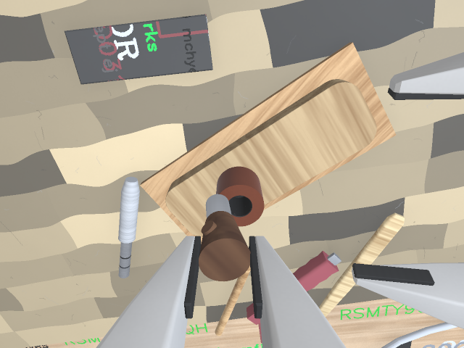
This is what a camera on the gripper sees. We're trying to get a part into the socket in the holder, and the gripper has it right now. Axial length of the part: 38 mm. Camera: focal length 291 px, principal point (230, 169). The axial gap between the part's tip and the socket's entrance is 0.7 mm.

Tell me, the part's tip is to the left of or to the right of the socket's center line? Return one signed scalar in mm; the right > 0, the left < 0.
-9.9
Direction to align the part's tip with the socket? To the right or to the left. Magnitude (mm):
9.9 mm right
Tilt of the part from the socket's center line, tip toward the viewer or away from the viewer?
away
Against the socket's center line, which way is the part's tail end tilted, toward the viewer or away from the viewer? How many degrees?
2.7° toward
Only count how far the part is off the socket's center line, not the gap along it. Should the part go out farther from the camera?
Yes
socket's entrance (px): (239, 206)
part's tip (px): (217, 203)
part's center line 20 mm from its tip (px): (220, 229)
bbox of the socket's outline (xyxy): [227, 196, 251, 216]
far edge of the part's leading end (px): (217, 211)
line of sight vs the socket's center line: 32.4°
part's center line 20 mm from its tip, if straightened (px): (215, 231)
